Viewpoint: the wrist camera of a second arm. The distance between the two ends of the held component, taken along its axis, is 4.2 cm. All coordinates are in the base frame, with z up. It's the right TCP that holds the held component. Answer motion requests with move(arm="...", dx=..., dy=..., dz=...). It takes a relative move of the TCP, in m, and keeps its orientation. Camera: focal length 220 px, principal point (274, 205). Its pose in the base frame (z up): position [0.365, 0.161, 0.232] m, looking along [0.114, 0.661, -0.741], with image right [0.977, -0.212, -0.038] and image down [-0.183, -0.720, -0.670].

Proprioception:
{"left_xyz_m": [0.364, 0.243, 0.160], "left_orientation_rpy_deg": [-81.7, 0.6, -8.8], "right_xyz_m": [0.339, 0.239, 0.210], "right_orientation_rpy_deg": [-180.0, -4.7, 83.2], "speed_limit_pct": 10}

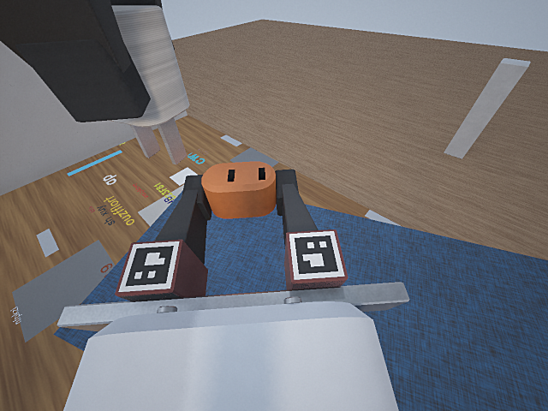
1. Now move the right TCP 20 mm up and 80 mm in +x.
move(arm="right", dx=0.080, dy=0.000, dz=0.020)

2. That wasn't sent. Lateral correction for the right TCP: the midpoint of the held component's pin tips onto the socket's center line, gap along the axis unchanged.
move(arm="right", dx=0.028, dy=-0.005, dz=0.000)
